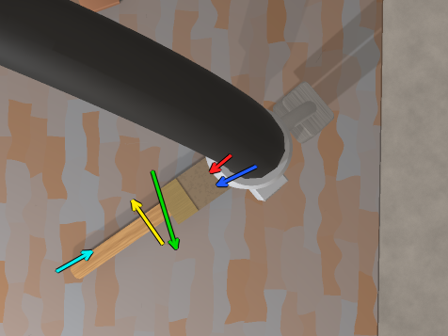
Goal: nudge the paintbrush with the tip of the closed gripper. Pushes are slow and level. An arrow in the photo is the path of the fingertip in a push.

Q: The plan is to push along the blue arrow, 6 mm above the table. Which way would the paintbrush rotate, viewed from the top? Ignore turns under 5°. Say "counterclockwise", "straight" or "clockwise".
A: straight
